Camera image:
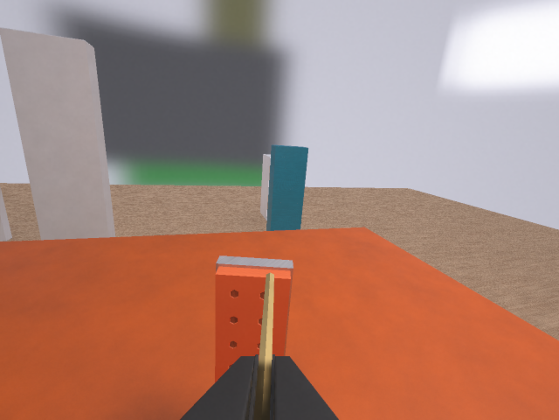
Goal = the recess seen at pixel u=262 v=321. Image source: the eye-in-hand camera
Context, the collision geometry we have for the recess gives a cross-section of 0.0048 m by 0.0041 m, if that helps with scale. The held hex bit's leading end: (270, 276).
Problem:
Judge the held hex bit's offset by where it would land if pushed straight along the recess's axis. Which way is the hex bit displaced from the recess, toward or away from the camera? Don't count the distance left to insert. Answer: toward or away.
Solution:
toward
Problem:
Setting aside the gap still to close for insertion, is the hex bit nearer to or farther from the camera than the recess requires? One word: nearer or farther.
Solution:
nearer
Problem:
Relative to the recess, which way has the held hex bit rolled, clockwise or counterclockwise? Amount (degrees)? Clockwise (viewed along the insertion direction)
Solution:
Hard to tell from this view: probably between 23.0 deg clockwise and 11.0 deg counterclockwise. I'd look again from closer, or from another side.
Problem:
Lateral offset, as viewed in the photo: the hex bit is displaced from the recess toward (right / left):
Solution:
Right
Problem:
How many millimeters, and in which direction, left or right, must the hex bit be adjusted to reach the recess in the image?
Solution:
2.1 mm, left
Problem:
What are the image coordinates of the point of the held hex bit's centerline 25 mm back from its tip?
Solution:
(268, 310)
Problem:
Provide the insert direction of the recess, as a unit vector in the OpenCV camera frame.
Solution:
[0.00, -0.28, 0.96]
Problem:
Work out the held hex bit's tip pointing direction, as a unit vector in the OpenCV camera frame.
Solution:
[-0.01, -0.28, 0.96]
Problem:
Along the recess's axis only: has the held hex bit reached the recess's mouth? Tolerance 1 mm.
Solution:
No
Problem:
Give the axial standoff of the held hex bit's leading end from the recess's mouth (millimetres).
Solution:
7.1
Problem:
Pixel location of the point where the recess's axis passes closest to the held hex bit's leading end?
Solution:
(261, 331)
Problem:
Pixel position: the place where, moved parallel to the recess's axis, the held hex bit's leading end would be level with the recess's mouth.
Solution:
(270, 268)
